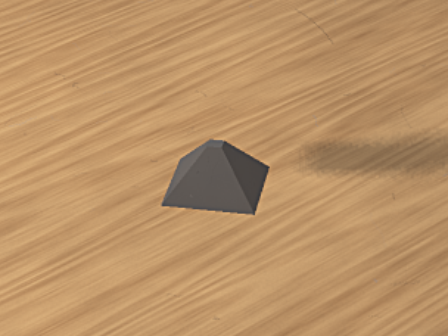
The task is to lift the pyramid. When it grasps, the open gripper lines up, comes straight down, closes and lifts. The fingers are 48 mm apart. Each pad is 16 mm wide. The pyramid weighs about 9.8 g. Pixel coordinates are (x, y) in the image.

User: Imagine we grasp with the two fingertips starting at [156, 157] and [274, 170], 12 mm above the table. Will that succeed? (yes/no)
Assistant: no
